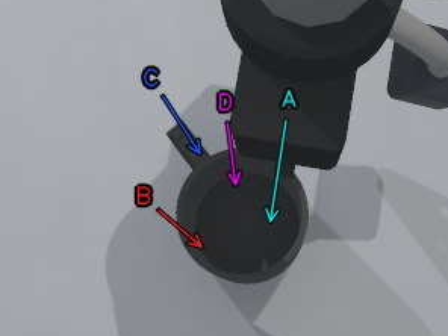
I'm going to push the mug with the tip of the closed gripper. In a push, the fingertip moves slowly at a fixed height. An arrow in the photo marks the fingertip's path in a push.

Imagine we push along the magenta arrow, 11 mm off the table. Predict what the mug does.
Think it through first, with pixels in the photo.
The push goes from (227, 122) to (235, 184).
In the photo, it goes mostly down.
The center of mass is at (238, 212). Projected to the push's height, it's at (240, 216).
The push's line passes through the center of mass.
Pushing down, through the center of mass, slides it with almost no turn.
Answer: It slides along with almost no turn.
